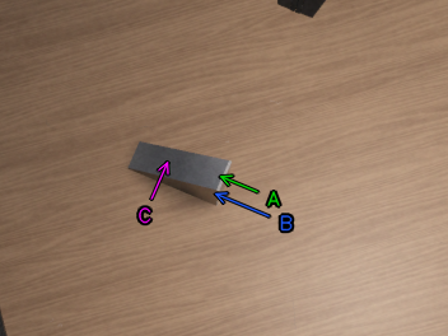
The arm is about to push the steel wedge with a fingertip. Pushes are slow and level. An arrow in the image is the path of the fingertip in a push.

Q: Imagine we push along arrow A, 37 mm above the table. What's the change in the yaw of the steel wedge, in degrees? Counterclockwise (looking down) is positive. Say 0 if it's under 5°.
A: 0
